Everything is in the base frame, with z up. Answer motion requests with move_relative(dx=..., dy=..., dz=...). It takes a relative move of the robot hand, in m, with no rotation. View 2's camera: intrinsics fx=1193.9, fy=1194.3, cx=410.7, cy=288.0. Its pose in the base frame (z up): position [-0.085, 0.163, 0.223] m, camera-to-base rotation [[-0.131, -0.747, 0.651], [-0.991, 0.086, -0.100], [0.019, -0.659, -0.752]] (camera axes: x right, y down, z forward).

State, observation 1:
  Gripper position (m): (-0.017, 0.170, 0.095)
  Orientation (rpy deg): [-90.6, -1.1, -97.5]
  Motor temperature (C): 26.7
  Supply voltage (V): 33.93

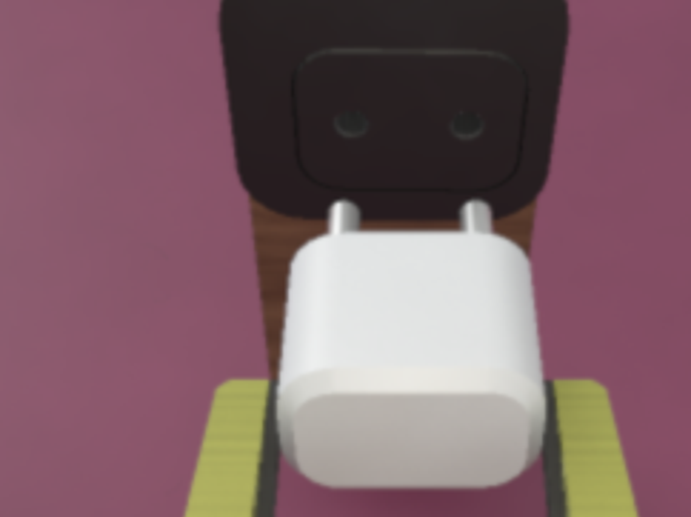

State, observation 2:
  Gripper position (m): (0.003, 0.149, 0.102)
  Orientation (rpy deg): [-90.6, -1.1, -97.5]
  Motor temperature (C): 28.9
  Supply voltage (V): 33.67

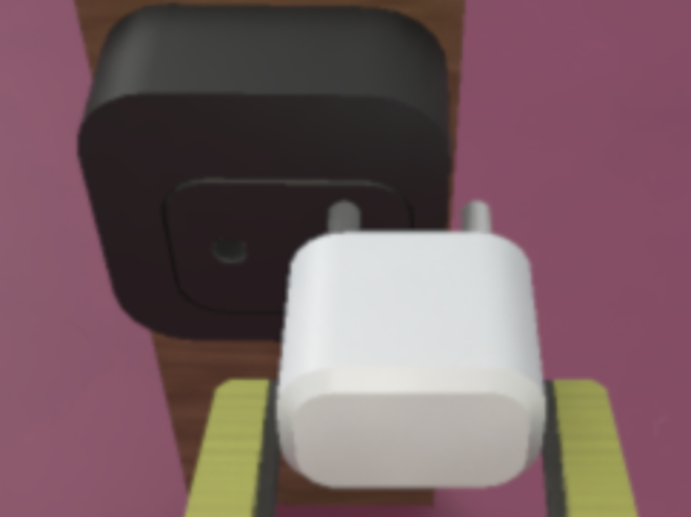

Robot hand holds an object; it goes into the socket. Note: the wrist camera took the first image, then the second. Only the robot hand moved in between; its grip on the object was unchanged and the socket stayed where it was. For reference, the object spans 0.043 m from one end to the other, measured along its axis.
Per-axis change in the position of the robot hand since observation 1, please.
(0.020, -0.021, 0.007)

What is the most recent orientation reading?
[-90.6, -1.1, -97.5]

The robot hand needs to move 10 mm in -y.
move_relative(dx=0.000, dy=-0.010, dz=0.000)
